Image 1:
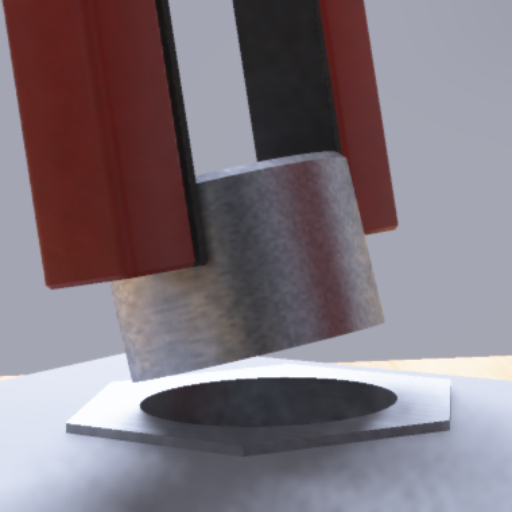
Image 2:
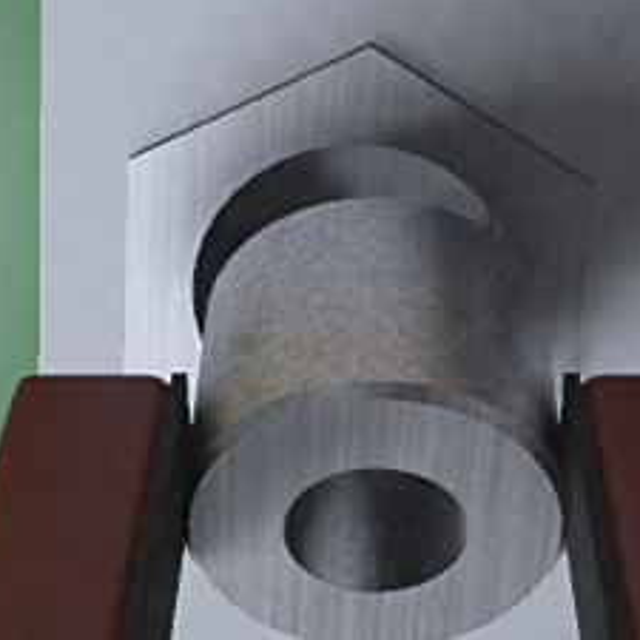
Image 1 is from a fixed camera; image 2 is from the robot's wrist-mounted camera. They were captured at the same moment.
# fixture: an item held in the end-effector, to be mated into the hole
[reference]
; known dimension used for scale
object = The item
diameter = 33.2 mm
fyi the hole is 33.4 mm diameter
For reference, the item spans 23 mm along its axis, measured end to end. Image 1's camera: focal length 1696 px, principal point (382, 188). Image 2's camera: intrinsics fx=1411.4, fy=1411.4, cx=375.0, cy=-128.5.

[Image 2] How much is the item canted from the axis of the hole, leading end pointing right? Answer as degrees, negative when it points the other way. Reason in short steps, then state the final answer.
Leading end at (375, 329)
20 mm back along its center line: (375, 505)
If it were straight, that would be at (375, 459)
The difference has a component of 1.3 px right
At about 11.78 px/mm, that's 1.3 / 11.78 = 0.1 mm
Its back end leans asin(0.1 / 20) = 0° that way
=> 0
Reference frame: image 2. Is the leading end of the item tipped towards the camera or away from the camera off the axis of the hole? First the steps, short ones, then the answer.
If it were straight, the item would be seen about 31° from end-on
It's seen about 45° from end-on
Its back end leans 45 - 31 = 14° away from the camera, so its leading end points towards the camera
=> Towards
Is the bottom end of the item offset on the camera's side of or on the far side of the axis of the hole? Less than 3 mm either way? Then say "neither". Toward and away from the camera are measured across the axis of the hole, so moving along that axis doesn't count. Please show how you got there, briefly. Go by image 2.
Image 2: leading end at (375, 329), hole at (354, 295)
Image 1: leading end at (259, 352), hole at (269, 400)
Let g be the gap along the axis, d the offset away from image 2's camera, and s the offset to the right in image 2
s ≈ 2.1 mm
In image 2 it looks 3.2 mm out along the axis: 0.5 g + 0.87 d - 0.01 s = 3.2
In image 1 it looks 6.1 mm out along the axis: 0.98 g + 0.11 d - 0.16 s = 6.1
Solving: g = 6.6 mm, d = -0.1 mm
=> neither
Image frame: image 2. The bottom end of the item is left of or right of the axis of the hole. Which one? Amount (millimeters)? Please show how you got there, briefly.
Leading end at (375, 329), hole at (354, 295)
Gap along the axis ≈ 6.6 mm
Pushed straight in, it lands at (375, 294)
Its miss has a component of 20.7 px right
Scale that way ≈ 9.75 px/mm
Offset = 20.7 / 9.75 = 2.1 mm
=> 2.1 mm right
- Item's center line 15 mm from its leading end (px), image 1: (233, 238)
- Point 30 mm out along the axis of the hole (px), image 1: (264, 169)
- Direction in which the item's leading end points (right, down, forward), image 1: [0.23, 0.97, -0.05]
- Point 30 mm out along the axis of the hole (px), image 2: (349, 486)
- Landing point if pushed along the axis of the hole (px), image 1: (260, 402)
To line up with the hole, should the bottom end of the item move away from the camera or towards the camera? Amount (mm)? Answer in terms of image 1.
1.8 mm away
